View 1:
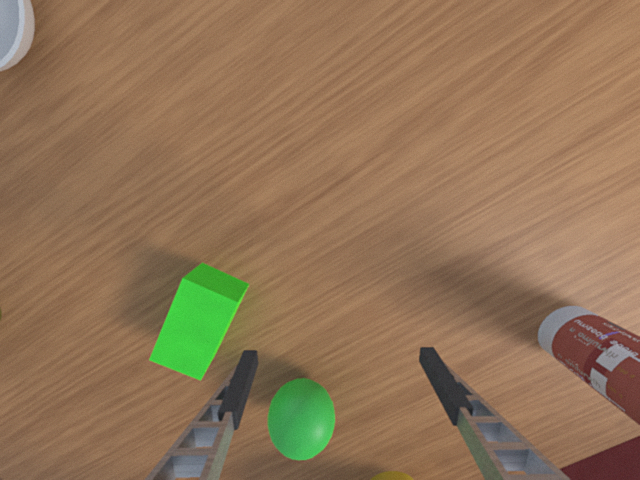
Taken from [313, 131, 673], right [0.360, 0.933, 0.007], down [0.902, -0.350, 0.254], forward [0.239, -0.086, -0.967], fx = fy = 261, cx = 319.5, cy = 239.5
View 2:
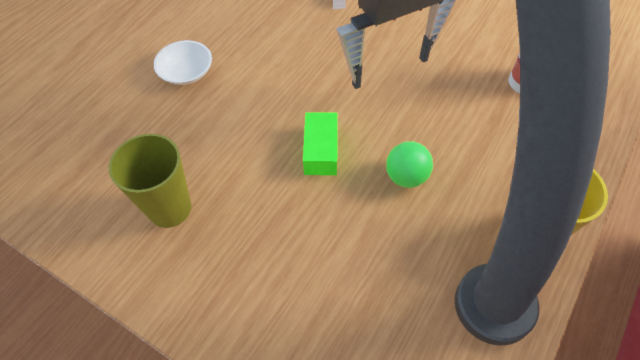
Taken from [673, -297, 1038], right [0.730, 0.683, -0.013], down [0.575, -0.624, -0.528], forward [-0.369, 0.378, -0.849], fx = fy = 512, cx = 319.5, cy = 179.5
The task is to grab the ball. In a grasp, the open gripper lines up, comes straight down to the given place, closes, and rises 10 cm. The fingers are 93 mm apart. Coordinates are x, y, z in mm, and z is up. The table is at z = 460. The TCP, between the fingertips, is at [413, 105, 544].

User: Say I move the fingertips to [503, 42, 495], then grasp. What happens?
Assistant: It's held firmly, and lifts cleanly.

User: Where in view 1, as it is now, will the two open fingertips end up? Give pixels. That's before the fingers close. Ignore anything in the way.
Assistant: [248, 422] and [355, 420]

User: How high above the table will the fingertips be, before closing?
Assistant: 35 mm
